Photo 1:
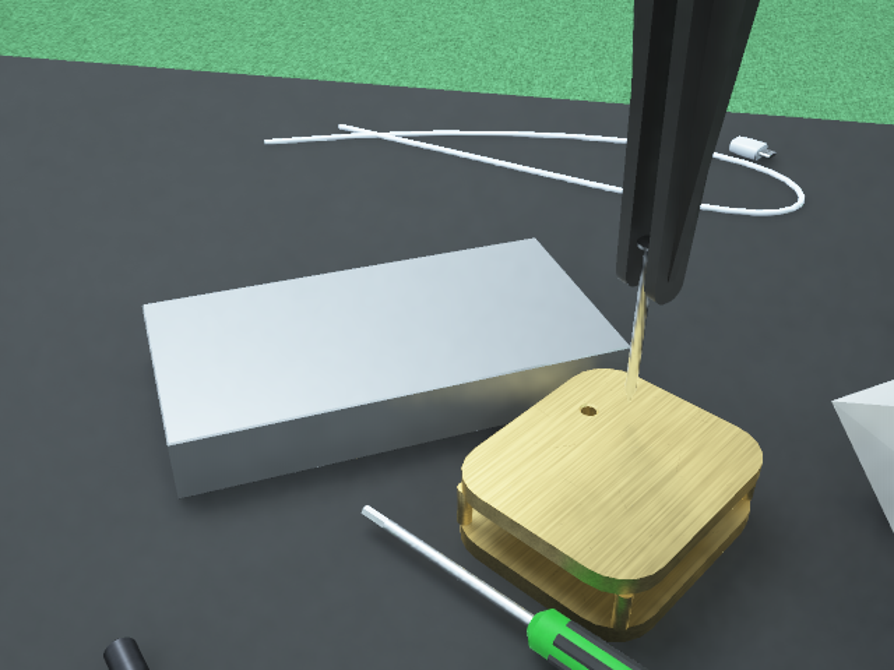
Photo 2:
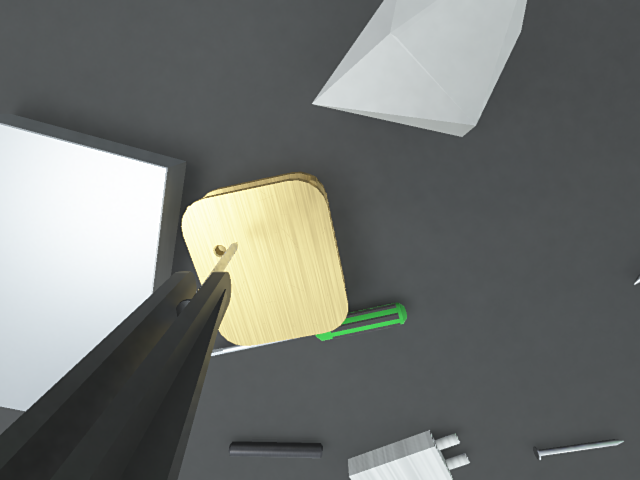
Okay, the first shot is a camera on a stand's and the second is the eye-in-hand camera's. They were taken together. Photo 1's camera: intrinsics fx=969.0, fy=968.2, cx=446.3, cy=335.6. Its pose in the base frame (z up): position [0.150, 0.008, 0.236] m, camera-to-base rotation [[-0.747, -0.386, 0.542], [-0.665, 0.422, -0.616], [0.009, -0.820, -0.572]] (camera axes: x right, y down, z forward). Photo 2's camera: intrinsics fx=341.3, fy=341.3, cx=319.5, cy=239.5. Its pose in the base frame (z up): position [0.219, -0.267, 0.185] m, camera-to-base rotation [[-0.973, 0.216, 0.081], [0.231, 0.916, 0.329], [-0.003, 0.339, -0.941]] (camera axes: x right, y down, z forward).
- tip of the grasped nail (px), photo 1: (628, 402)
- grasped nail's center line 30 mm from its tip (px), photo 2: (218, 269)
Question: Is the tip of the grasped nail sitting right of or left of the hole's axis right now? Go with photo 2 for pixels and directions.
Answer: right
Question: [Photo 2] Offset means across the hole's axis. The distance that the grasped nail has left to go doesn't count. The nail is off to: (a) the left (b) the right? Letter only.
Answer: b
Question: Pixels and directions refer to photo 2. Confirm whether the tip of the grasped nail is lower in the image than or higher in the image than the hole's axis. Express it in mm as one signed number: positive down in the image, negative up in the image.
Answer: -7.1
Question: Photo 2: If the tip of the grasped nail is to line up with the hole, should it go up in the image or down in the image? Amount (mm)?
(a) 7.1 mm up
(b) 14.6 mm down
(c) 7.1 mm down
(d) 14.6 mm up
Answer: c
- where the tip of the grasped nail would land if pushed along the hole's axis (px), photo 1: (626, 418)
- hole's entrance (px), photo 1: (589, 409)
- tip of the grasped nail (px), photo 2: (236, 242)
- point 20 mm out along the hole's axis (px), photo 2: (207, 267)
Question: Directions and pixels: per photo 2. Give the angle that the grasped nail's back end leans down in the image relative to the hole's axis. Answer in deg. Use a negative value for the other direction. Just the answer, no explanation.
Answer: 0
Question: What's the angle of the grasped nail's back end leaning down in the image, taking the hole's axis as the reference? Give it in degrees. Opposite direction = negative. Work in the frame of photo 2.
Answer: 0
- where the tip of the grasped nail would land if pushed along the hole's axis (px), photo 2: (240, 237)
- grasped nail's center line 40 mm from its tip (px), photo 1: (643, 301)
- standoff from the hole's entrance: 7.0 mm
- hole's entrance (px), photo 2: (220, 251)
